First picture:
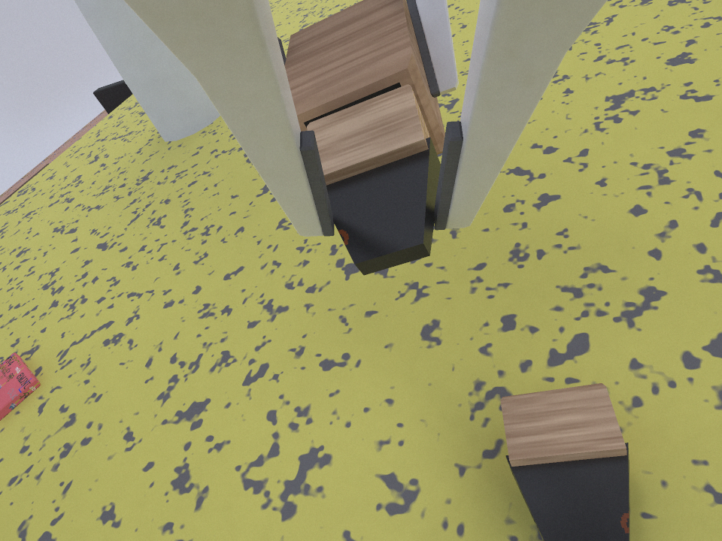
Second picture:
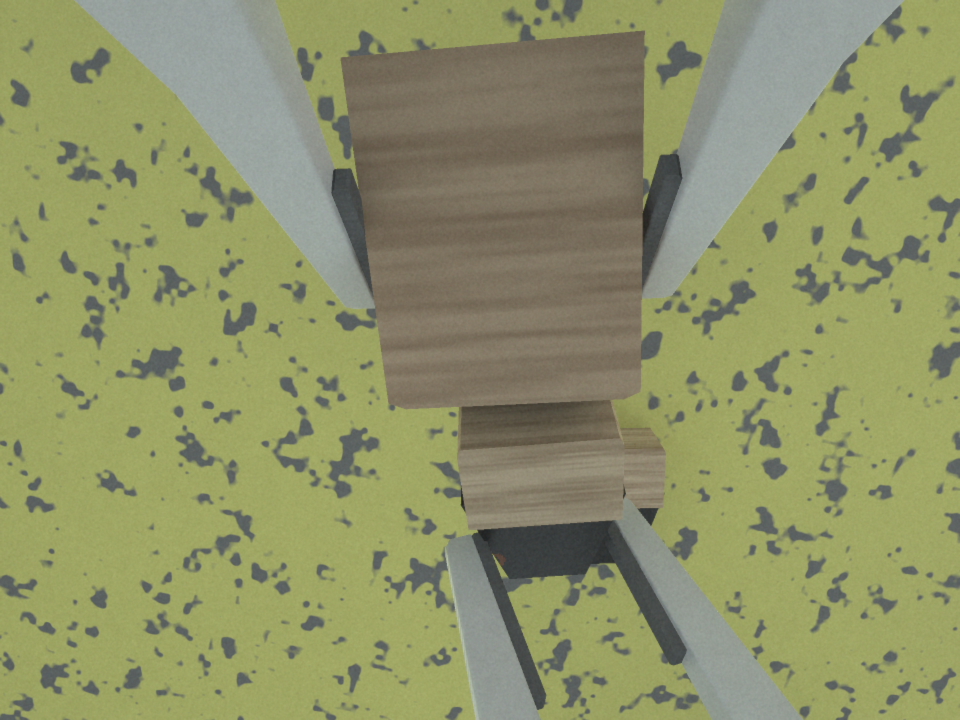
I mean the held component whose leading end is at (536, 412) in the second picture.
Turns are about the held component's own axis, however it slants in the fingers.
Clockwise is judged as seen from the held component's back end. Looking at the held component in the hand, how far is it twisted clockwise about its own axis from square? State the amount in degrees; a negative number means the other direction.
-18
